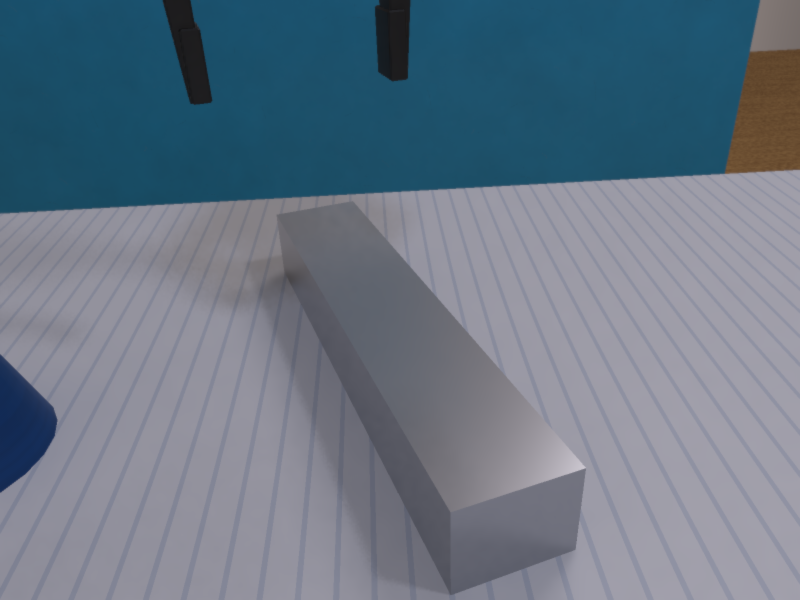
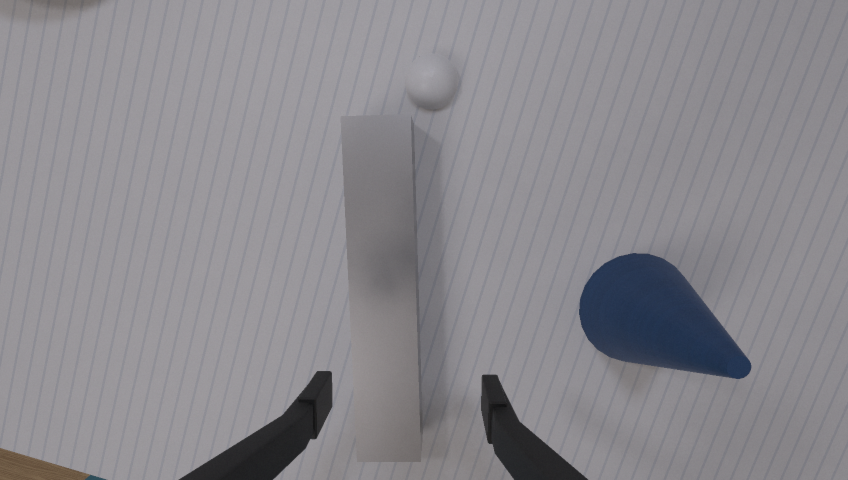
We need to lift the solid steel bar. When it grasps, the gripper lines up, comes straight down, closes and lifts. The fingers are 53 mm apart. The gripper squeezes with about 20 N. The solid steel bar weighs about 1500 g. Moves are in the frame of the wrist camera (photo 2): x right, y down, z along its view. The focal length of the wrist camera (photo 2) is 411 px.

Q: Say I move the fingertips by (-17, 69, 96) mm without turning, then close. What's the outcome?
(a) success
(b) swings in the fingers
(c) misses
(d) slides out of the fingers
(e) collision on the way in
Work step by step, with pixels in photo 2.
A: Open fingertips: (340, 446) and (430, 448)
Their height above the table: 12 mm
Way in: clear.
The fingers overlap it by 17 mm from their tips.
Width at the pads: 35 mm
Once gripped, the pads press on it head-on.
Weight: about 1500 g
Center of mass: (385, 290), 92 mm horizontally from the middle of where it's gripped
That's more twist than the pads can resist.
Answer: b
